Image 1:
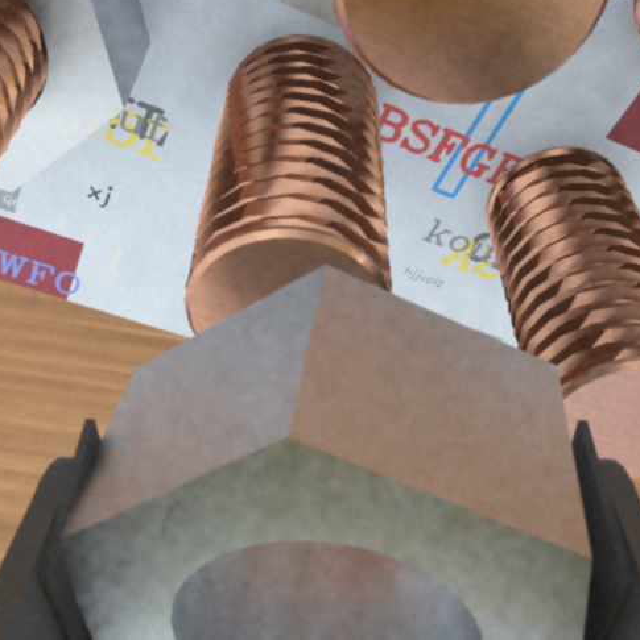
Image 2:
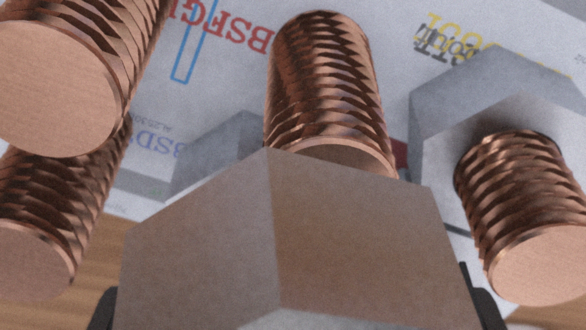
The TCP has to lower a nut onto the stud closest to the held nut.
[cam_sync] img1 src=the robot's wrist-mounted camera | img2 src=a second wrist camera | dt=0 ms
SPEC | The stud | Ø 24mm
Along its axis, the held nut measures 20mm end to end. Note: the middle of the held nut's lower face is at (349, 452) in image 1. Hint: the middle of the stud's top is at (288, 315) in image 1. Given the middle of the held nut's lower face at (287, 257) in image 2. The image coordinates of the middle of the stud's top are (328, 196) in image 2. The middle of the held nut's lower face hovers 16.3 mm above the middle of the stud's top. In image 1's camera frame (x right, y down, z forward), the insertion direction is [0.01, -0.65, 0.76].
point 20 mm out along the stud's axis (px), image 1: (278, 462)
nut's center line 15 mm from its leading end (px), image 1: (332, 583)
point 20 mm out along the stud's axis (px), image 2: (334, 293)
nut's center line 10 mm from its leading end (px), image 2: (294, 322)
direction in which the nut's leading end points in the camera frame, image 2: [-0.10, -0.71, 0.69]
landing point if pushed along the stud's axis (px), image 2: (288, 181)
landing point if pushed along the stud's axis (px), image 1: (347, 336)

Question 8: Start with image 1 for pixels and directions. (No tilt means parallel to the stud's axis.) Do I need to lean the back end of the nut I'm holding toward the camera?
No.

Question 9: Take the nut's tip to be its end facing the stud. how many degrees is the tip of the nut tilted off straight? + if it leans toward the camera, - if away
-6°

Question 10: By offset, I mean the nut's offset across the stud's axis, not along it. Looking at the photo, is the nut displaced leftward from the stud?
No

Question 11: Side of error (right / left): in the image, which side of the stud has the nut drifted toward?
Right

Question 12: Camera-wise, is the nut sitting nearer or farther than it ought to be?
farther

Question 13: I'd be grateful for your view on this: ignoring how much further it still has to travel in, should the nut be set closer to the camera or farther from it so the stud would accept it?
closer

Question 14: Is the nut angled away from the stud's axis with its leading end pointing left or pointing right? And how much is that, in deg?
right, 6°

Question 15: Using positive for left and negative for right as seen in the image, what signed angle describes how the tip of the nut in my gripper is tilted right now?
-6°

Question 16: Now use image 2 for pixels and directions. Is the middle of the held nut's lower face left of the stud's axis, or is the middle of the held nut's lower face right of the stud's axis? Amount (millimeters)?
left, 6.5 mm

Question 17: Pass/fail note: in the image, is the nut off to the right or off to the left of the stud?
Off to the left

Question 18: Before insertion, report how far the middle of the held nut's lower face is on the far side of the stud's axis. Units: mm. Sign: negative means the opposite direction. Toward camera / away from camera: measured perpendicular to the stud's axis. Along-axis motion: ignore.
-3.4

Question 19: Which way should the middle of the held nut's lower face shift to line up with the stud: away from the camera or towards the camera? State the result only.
away
